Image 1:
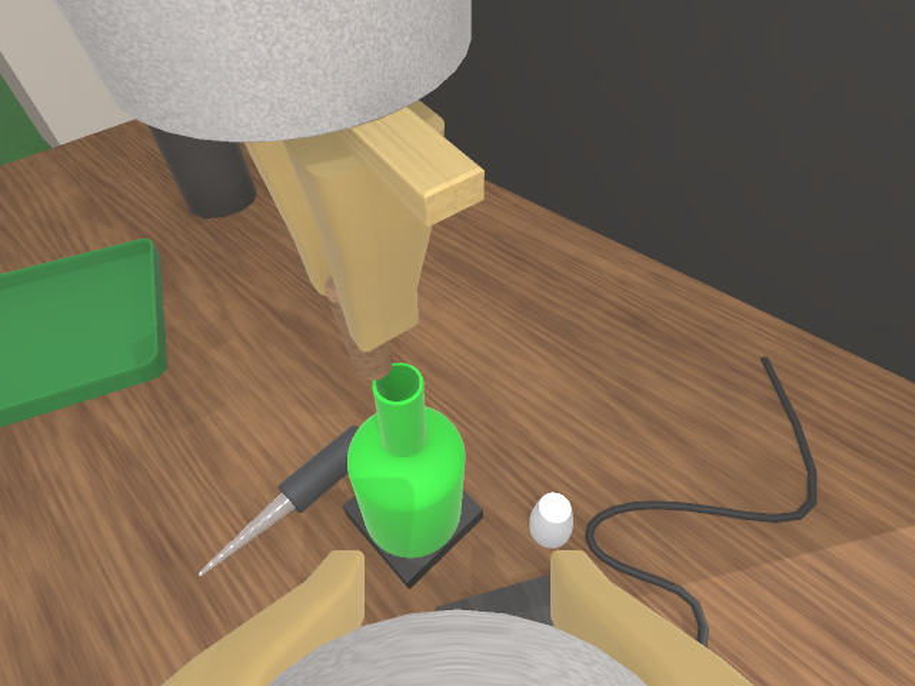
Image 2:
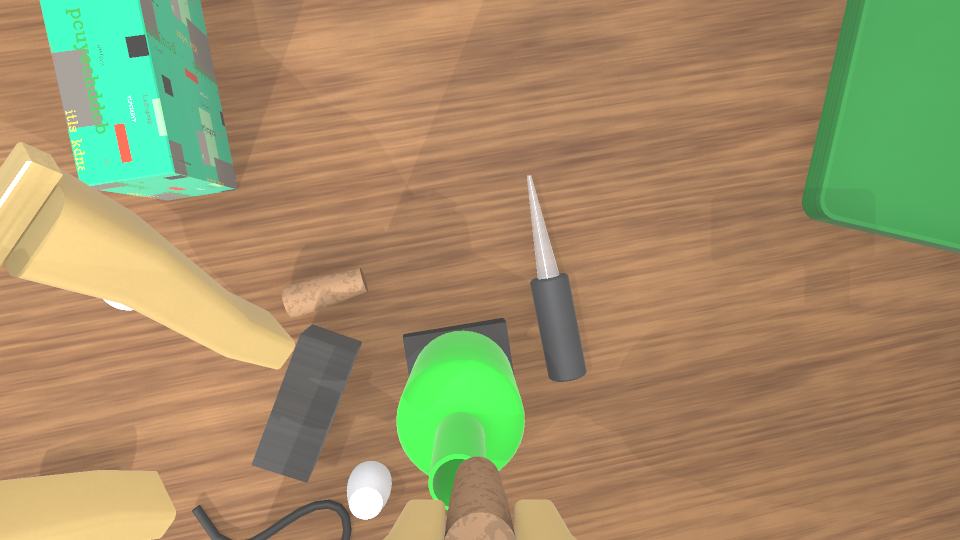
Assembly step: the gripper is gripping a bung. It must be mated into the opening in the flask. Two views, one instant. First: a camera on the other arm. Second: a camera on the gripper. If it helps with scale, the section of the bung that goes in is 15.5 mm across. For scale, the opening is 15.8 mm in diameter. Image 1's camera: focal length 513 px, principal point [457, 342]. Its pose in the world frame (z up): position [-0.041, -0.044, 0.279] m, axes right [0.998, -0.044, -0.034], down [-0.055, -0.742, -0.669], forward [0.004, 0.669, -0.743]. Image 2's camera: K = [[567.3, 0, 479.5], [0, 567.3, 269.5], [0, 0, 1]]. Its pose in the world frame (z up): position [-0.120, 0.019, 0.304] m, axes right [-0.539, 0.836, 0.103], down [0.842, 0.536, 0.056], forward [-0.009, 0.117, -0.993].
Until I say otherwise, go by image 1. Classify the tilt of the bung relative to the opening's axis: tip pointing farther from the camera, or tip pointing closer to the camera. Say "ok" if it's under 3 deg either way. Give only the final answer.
ok
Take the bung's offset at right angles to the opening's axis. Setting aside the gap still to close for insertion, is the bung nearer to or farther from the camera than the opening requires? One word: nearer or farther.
farther
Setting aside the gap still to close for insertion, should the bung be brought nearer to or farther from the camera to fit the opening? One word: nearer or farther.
nearer
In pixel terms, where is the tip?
[373, 364]
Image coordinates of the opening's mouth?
[397, 382]
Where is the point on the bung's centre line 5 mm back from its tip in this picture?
[371, 356]
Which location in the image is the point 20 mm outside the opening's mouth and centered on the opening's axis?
[393, 348]
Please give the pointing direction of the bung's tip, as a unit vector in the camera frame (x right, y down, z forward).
[0.01, 0.60, 0.80]
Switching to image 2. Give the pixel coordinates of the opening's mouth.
[458, 483]
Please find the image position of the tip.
[477, 478]
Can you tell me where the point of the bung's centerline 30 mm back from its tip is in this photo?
[479, 527]
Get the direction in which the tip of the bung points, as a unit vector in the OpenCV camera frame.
[-0.02, -0.02, 1.00]
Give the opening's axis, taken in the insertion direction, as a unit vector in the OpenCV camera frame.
[-0.02, -0.07, 1.00]
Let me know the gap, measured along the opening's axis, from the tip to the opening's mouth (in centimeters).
0.9 cm
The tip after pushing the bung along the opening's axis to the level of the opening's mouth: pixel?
[476, 466]
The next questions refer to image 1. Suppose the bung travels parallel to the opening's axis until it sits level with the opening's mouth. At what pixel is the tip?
[376, 379]
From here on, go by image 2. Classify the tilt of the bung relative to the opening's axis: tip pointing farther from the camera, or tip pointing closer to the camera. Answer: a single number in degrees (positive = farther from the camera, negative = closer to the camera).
3
